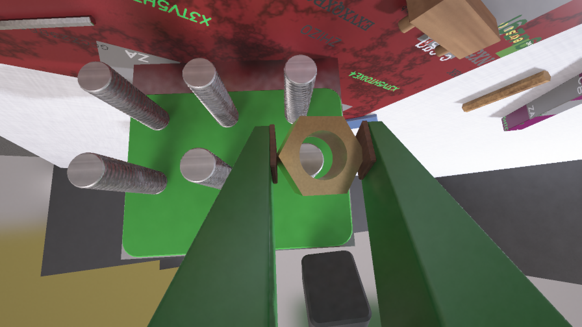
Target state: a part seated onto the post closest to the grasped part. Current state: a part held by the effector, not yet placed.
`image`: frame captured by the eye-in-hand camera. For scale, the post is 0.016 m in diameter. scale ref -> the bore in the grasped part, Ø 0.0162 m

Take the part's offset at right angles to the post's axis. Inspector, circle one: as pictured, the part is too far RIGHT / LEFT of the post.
Right

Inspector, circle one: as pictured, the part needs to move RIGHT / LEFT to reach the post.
Left

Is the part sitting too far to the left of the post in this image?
No

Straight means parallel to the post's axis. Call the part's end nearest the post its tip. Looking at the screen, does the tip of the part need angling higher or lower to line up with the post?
Lower

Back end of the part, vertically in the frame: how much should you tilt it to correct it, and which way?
7.2°, up

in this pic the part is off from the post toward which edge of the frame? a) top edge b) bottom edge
b

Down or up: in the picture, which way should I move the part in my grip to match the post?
up

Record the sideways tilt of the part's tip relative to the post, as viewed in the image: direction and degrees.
Left, 9.3°
